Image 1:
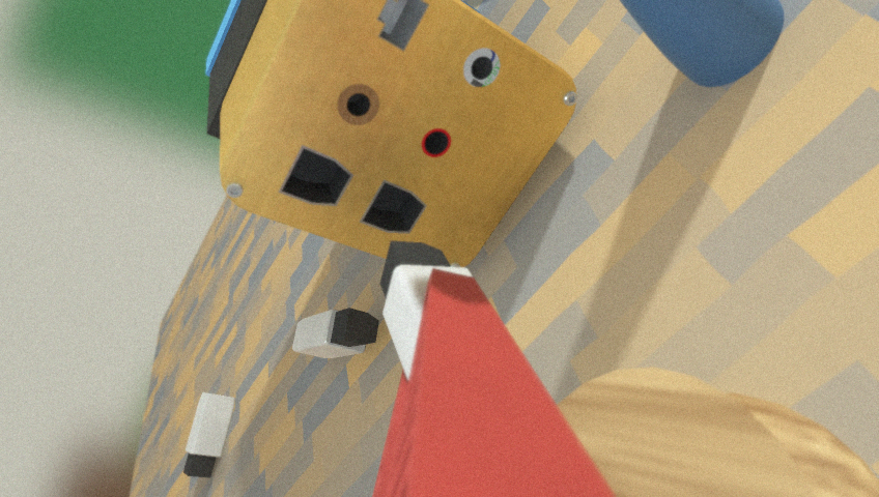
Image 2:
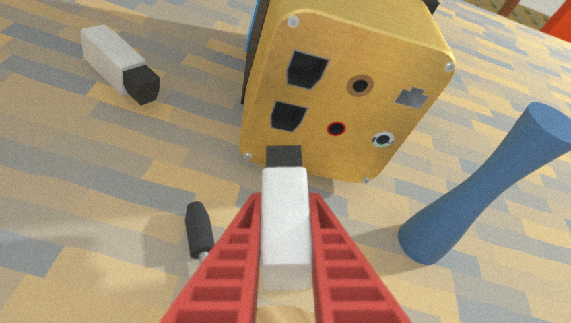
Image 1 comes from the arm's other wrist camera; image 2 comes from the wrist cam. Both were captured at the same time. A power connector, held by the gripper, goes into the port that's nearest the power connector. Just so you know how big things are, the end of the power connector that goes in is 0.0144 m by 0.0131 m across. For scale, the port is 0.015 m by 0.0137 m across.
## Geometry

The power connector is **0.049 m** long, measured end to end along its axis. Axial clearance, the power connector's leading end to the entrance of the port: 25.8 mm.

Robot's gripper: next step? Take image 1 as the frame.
Turn the power connector 17 degrees clockwise, as seen from its back end. Shift the power connector 0.0022 m to the right. Then slide it straight in.
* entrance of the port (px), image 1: (395, 210)
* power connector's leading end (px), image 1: (411, 263)
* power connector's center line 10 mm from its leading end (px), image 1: (422, 285)
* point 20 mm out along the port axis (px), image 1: (413, 247)
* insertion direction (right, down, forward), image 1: [-0.30, -0.54, 0.78]
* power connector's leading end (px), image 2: (283, 157)
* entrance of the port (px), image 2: (286, 117)
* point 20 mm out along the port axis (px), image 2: (286, 150)
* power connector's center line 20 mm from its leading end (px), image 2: (284, 199)
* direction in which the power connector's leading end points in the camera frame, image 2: [-0.02, -0.75, 0.66]
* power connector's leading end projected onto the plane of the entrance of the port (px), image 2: (283, 114)
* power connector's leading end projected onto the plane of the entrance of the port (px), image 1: (388, 213)
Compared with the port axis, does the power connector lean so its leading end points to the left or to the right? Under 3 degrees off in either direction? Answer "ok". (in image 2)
ok
